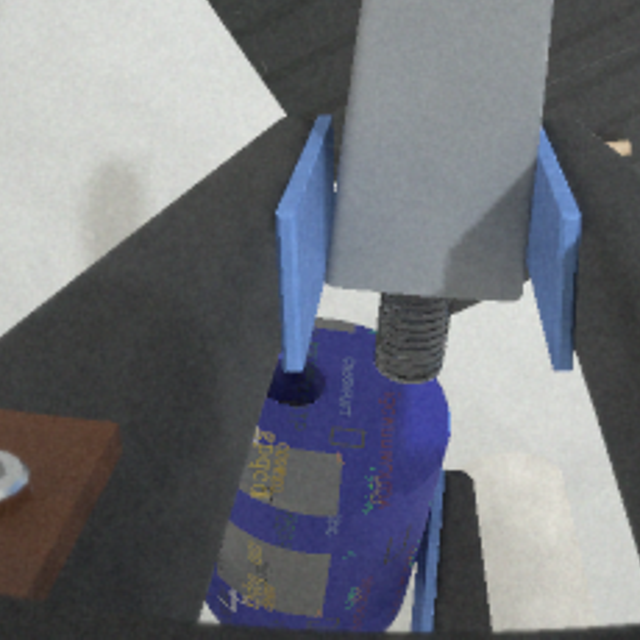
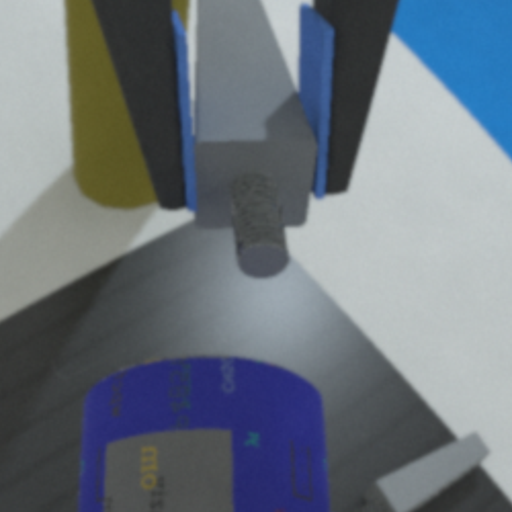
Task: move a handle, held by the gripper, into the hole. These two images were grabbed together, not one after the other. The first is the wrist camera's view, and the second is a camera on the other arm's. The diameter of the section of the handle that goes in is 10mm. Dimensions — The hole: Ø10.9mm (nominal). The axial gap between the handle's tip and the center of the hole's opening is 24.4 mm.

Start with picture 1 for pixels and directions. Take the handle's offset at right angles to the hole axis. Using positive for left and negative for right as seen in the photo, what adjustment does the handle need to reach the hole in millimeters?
+17.0 mm
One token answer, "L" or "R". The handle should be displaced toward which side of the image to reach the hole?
L
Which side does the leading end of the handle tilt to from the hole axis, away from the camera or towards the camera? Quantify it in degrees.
Towards, 8 degrees
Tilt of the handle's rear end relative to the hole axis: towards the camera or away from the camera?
Away
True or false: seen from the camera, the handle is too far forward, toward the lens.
True
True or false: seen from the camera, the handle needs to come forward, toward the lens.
False
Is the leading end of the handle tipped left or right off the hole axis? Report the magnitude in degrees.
Right, 3 degrees
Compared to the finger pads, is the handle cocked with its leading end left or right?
Left
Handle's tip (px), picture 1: (408, 363)
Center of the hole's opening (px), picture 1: (293, 378)
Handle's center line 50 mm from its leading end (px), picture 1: (448, 35)
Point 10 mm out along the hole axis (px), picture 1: (296, 339)
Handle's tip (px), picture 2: (263, 262)
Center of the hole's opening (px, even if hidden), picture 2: (175, 417)
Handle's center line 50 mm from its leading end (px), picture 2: (241, 105)
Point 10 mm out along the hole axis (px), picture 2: (175, 369)
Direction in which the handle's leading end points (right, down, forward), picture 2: [0.05, 0.86, -0.51]
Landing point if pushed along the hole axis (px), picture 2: (270, 383)
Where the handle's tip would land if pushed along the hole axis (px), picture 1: (387, 461)
